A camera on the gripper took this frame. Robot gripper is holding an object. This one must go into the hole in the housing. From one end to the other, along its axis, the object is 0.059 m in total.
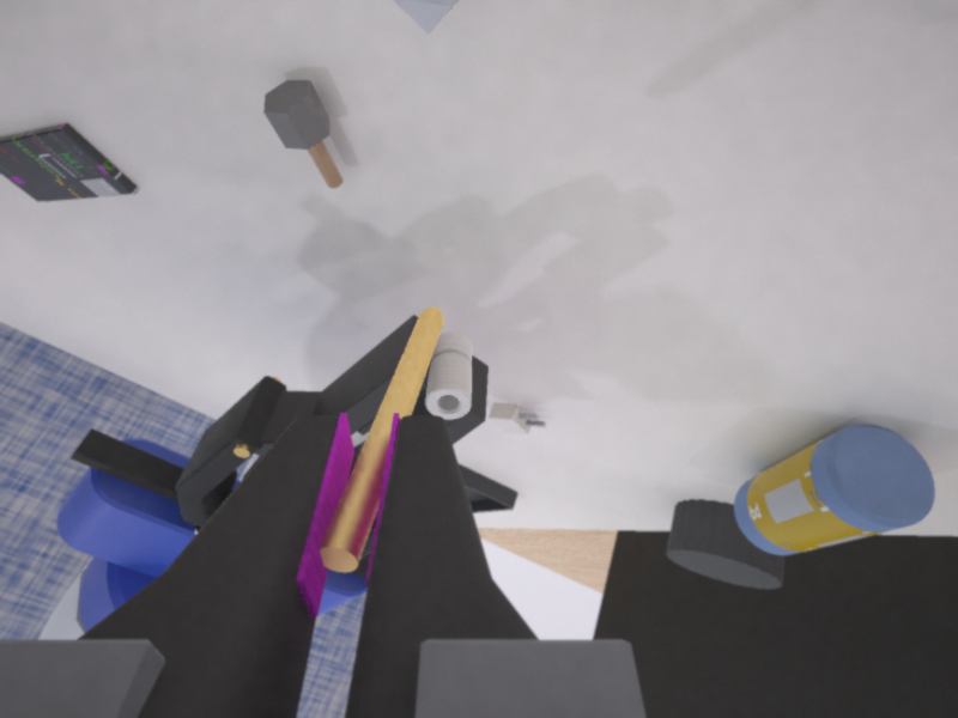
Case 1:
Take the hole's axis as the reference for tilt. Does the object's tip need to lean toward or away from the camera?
It needs to lean toward the camera.
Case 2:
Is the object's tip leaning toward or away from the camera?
It's leaning away from the camera.
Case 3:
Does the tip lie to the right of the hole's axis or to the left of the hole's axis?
left
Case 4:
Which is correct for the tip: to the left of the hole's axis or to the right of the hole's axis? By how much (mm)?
left, 5 mm
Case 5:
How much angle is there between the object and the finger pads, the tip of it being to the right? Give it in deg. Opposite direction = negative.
8
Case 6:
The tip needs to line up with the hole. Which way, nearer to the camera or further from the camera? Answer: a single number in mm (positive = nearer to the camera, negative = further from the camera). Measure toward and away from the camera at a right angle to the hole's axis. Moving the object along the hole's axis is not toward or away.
-30
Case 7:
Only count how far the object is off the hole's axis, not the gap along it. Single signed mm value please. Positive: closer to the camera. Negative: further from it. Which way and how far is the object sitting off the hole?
30
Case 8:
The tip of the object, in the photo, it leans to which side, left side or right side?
right
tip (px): (434, 311)
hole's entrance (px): (448, 404)
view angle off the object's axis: 34°
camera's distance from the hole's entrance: 13.6 cm
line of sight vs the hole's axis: 45°
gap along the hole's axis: 3 mm
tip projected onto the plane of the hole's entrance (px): (435, 302)
